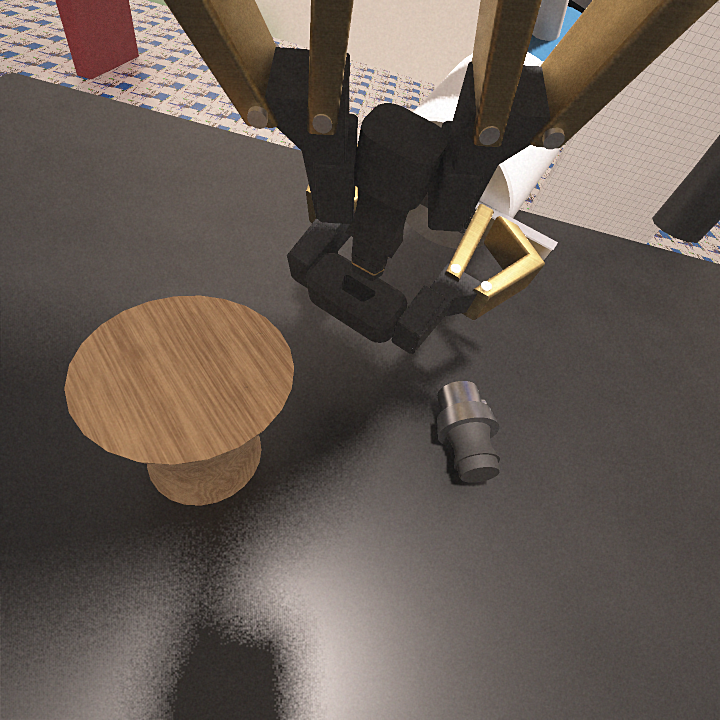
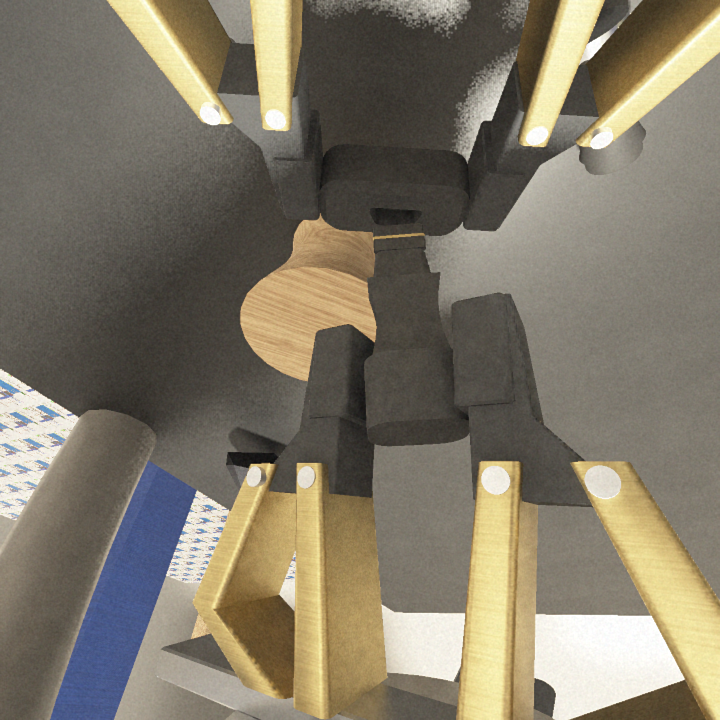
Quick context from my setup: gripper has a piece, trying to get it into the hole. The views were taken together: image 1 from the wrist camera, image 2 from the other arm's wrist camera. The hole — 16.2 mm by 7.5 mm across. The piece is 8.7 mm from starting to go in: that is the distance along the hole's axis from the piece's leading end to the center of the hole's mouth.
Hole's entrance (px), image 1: (356, 289)
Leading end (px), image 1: (364, 271)
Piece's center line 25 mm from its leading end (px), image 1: (377, 227)
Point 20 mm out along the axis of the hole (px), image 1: (358, 261)
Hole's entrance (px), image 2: (394, 217)
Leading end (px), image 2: (397, 232)
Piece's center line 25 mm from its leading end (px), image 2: (404, 301)
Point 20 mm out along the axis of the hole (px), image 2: (393, 272)
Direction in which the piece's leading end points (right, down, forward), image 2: [-0.03, -0.88, 0.47]
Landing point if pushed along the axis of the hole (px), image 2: (397, 208)
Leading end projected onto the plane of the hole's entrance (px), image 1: (363, 282)

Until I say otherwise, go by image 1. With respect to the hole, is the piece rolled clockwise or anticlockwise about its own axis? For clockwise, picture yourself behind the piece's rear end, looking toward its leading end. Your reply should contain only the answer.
Anticlockwise

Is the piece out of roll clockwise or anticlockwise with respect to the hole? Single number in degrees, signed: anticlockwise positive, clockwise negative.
6

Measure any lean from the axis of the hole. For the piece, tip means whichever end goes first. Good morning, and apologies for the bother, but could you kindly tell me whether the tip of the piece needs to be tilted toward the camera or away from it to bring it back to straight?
Away

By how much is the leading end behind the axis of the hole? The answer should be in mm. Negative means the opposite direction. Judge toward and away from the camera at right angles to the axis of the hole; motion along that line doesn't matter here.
3.3

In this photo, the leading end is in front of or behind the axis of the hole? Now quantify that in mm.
3.3 mm behind

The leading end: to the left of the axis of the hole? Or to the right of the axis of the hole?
Right

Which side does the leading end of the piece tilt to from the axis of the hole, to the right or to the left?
Left

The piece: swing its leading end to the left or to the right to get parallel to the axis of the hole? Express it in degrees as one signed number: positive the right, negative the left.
8

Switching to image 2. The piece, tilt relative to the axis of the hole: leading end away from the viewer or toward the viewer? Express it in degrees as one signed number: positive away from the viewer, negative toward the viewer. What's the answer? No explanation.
7

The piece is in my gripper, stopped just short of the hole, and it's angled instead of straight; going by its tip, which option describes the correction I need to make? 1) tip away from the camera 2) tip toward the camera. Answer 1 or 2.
2
